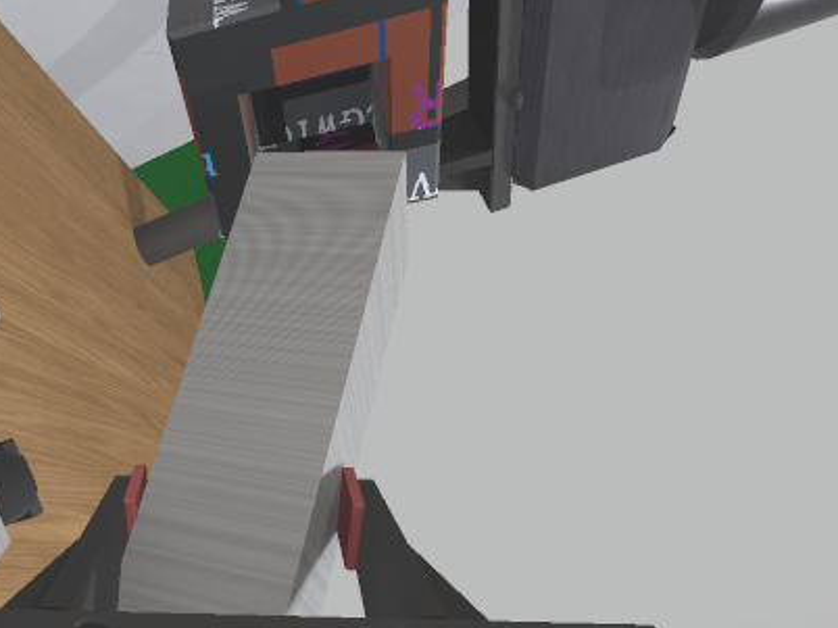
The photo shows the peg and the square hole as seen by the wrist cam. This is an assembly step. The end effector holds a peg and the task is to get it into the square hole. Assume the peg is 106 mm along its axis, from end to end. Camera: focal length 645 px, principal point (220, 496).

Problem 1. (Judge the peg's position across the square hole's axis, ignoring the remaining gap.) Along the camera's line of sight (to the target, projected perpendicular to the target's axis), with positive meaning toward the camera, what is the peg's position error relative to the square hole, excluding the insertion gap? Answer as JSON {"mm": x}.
{"mm": 1.1}

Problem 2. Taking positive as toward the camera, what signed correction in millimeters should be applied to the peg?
-1.1 mm

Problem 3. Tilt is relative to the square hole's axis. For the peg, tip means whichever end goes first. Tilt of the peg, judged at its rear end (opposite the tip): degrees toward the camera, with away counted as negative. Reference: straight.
-12°

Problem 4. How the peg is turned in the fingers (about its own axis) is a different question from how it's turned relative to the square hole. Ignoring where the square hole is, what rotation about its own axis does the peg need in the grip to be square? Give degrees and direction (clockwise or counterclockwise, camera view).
15° clockwise

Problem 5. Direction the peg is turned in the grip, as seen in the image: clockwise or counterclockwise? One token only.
counterclockwise

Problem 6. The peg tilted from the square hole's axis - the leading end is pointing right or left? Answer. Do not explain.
right

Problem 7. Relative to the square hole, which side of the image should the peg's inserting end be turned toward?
Left

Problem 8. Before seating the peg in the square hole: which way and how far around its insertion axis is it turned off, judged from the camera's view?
counterclockwise 2°

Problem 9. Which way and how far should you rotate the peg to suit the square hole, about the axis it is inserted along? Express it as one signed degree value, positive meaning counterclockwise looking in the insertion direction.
-2°
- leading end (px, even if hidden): (337, 204)
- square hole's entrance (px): (320, 149)
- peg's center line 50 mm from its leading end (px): (281, 402)
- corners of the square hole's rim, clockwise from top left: (240, 96), (388, 59), (389, 196), (265, 222)
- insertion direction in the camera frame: [0.00, -0.84, 0.53]
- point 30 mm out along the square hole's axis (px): (331, 224)
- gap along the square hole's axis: 25.0 mm
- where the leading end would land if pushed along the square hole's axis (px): (327, 143)
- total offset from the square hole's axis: 2.3 mm
